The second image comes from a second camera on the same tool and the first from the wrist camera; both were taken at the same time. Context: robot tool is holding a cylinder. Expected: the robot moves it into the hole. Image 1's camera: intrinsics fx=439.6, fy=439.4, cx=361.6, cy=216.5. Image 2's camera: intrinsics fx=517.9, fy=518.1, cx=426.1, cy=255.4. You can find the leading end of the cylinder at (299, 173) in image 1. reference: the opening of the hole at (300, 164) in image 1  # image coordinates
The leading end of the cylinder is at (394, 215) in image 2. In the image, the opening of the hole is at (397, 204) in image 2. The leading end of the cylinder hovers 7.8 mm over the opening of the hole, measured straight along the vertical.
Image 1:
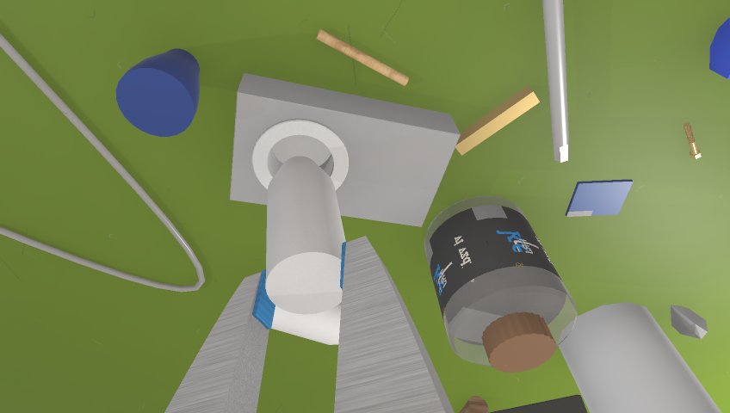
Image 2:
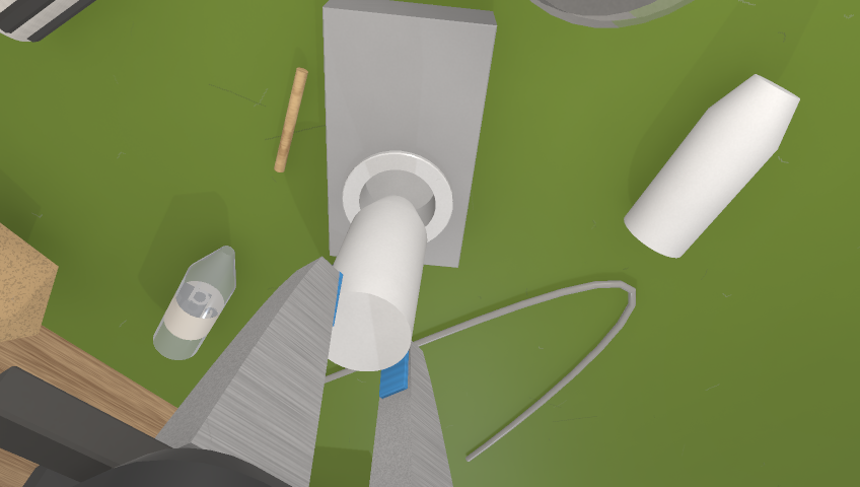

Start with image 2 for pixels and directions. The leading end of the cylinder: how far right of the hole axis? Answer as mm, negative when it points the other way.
-0.4
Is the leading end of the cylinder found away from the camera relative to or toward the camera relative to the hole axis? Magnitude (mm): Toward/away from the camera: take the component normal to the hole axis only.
away, 0.3 mm
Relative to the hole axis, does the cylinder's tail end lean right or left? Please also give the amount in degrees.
left, 3°
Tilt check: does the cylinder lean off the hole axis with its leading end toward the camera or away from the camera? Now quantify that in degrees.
away, 4°
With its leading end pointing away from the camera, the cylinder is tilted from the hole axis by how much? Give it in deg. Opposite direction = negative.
4
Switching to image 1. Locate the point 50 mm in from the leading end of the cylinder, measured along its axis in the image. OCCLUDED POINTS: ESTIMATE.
(306, 246)
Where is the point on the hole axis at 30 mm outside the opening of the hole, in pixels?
(298, 204)
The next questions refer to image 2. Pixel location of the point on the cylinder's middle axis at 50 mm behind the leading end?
(372, 292)
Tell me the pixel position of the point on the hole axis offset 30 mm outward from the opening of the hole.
(390, 249)
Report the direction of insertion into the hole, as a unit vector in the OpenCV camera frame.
[0.04, -0.60, 0.80]
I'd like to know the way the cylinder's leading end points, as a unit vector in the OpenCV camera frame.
[0.08, -0.53, 0.85]
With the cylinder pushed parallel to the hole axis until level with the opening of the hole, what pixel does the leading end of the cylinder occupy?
(396, 204)
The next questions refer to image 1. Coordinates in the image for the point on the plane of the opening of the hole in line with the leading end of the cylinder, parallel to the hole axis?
(300, 163)
